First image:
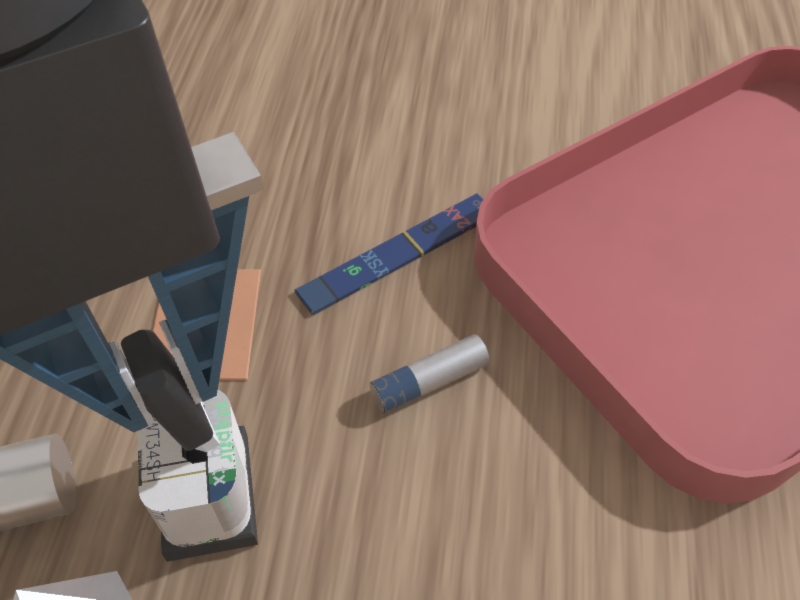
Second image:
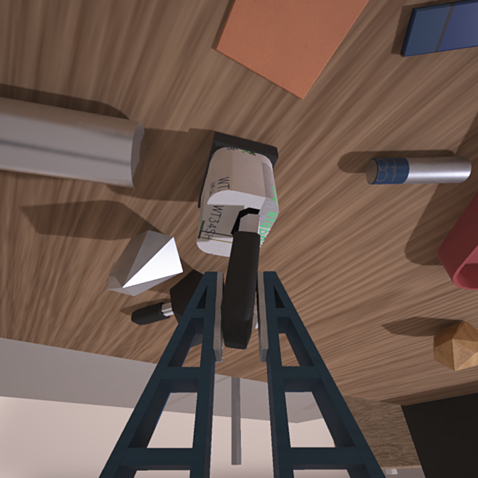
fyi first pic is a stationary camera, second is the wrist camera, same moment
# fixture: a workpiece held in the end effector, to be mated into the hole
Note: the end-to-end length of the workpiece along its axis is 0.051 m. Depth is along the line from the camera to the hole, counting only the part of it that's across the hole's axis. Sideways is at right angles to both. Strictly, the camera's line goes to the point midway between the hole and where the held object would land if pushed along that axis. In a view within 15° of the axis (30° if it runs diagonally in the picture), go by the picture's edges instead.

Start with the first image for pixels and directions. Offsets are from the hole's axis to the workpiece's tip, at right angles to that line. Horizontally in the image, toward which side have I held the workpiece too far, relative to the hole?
The right.
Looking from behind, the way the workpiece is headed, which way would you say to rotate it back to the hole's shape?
Clockwise.
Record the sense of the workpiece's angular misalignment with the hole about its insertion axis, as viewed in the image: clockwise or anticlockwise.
anticlockwise
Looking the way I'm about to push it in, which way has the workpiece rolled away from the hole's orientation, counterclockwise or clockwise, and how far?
Counterclockwise, 17°.
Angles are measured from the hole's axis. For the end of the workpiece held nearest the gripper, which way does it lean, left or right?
left
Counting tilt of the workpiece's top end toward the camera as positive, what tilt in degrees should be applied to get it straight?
-2°
